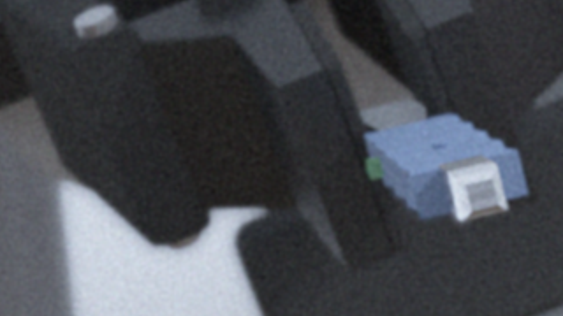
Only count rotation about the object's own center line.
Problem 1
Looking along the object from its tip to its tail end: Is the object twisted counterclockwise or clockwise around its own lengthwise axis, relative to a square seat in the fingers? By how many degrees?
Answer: Clockwise, 8°

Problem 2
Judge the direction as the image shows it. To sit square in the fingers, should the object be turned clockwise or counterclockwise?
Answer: Counterclockwise

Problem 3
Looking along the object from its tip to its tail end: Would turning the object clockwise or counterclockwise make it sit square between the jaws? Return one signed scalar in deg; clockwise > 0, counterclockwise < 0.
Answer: -8

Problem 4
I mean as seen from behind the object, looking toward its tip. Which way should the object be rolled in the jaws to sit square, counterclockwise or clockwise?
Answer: Clockwise

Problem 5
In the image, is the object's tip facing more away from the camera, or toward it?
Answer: Toward
